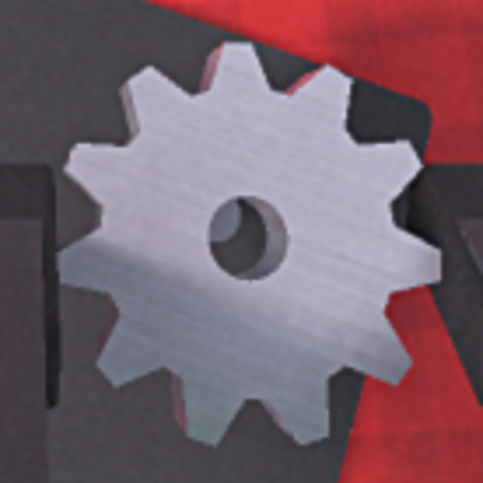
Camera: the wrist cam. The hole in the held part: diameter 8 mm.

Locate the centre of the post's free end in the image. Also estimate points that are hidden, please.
(215, 214)
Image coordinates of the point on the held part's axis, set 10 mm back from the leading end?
(244, 237)
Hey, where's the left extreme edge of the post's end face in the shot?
(190, 214)
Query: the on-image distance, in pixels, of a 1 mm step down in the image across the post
9.0
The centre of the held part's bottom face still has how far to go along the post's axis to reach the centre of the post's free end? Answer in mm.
Hard to tell when looking along the axis: about 8 to 25 mm. A look from the side would help.
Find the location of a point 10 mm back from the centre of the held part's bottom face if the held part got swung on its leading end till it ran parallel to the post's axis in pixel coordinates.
(242, 235)
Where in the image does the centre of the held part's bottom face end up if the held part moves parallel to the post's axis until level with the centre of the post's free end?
(217, 234)
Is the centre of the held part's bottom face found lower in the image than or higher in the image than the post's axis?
lower
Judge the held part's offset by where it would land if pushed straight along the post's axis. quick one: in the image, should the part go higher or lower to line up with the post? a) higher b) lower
a
